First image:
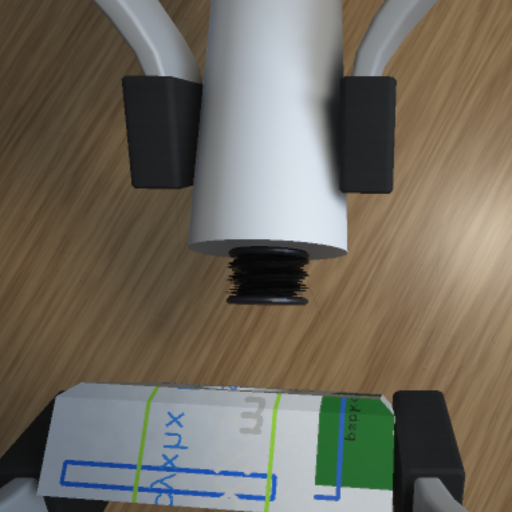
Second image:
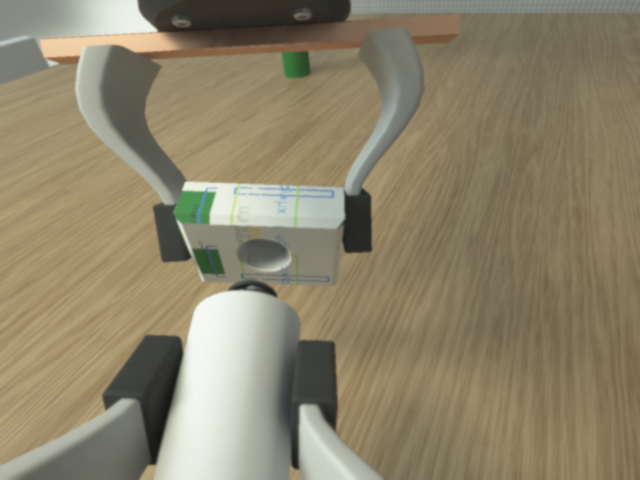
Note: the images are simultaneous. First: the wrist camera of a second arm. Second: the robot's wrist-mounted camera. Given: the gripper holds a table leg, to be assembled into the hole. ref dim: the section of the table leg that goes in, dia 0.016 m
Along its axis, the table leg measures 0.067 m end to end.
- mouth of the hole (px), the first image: (252, 389)
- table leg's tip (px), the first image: (267, 304)
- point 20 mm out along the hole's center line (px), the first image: (263, 282)
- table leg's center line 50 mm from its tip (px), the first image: (276, 58)
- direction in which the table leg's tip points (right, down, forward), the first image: [-0.01, 0.99, -0.13]
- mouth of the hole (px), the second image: (264, 256)
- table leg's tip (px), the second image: (252, 295)
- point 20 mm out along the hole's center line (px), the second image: (255, 309)
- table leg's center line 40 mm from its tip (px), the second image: (230, 437)
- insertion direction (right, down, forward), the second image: [0.02, -0.77, 0.63]
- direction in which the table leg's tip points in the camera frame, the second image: [-0.01, -0.69, 0.73]
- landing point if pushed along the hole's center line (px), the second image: (259, 254)
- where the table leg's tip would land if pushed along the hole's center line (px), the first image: (259, 389)
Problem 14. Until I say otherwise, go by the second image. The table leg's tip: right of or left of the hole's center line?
left
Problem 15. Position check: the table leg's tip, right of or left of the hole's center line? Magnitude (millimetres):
left, 1.6 mm
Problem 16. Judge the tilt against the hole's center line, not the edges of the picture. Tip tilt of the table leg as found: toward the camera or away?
As found, the tip is tilted 7° away from the camera.
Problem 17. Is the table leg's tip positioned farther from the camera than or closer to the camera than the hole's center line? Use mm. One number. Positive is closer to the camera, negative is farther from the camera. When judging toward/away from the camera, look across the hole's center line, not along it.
+0.6
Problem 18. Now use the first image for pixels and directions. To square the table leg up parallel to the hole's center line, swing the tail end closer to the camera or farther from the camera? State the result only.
farther
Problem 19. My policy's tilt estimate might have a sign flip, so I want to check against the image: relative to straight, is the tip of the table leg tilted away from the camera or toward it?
The tip is tilted away from the camera.
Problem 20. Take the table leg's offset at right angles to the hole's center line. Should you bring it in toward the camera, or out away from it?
Out away from it
